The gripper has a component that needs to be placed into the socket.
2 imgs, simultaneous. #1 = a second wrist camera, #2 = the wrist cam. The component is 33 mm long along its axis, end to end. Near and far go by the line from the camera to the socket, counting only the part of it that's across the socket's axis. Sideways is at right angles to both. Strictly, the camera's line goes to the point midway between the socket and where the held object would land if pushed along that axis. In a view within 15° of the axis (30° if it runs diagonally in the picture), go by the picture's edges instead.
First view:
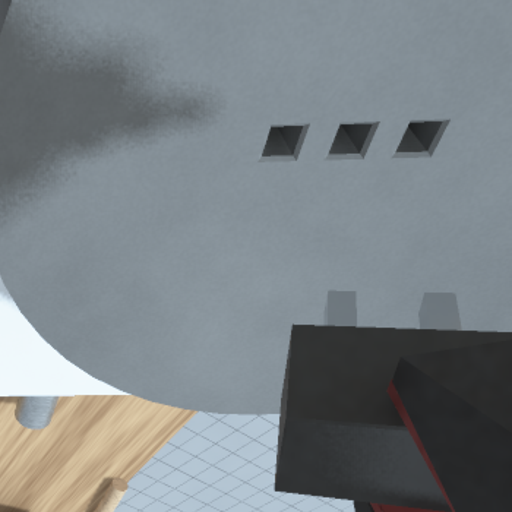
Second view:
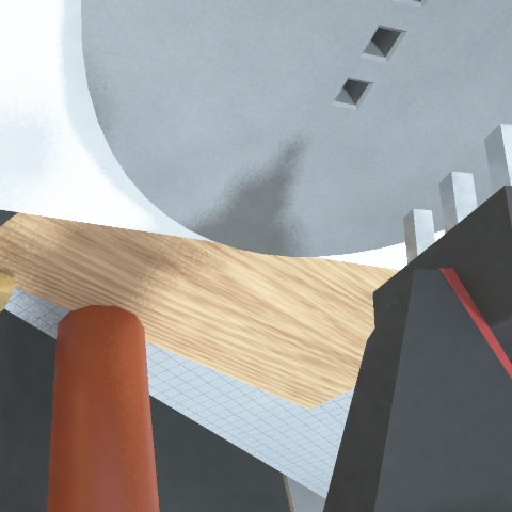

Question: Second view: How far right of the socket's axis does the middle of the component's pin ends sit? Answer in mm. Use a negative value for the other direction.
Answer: -2.6

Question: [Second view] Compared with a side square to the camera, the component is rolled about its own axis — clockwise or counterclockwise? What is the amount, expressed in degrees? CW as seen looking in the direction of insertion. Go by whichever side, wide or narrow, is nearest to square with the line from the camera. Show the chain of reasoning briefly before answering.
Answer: Across its leading end, its midline runs from (445, 177) to (465, 179)
Square to the camera, that would run from (443, 181) to (467, 175)
So it's rolled about 35° clockwise
=> clockwise, 35 degrees

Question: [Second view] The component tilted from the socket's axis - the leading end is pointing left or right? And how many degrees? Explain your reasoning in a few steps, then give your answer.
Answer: Leading end at (455, 178)
20 mm back along its center line: (468, 280)
If it were straight, that would be at (509, 259)
The difference has a component of 46.5 px left
At about 7.63 px/mm, that's 46.5 / 7.63 = 6.1 mm
Its back end leans asin(6.1 / 20) = 18° that way, so its leading end points right
=> right, 18 degrees

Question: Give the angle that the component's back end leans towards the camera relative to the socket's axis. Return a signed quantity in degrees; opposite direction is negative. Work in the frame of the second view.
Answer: -7

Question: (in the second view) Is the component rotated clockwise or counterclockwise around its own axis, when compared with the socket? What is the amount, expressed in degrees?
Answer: counterclockwise, 11 degrees

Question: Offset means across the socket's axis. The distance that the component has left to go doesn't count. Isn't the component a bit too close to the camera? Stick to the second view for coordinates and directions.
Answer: No
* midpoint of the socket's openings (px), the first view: (351, 141)
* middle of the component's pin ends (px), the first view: (436, 303)
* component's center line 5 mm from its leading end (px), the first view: (439, 324)
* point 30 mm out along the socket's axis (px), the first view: (416, 240)
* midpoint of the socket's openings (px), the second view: (383, 44)
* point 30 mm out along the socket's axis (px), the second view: (434, 117)
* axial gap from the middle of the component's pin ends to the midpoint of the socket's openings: 44.9 mm
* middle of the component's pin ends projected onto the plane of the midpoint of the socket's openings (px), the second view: (374, 57)
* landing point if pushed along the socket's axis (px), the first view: (334, 141)
